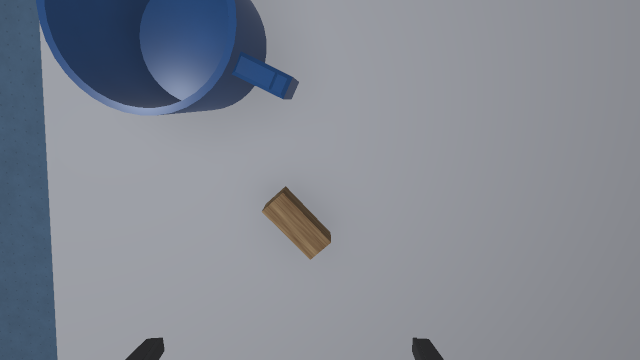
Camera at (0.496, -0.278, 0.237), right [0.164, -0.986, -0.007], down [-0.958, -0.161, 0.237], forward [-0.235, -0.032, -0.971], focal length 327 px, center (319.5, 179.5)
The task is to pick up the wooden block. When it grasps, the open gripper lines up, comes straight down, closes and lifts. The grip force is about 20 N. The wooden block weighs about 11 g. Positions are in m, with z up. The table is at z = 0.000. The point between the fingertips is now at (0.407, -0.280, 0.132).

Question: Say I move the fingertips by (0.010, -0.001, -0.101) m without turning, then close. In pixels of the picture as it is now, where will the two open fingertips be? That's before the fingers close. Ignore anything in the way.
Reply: (237, 221) and (376, 221)

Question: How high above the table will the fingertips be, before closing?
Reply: 0.031 m

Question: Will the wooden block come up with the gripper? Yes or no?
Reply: No

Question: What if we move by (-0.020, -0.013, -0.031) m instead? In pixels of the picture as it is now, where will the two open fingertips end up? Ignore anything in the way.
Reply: (219, 336) and (411, 336)

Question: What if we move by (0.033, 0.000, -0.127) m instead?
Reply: (248, 178) and (375, 178)

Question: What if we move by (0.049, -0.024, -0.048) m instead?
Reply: (265, 194) and (456, 193)

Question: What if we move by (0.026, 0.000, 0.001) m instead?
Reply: (167, 284) and (429, 283)

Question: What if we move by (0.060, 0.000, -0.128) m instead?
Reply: (252, 142) and (383, 142)

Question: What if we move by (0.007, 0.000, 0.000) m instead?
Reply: (165, 327) and (416, 327)
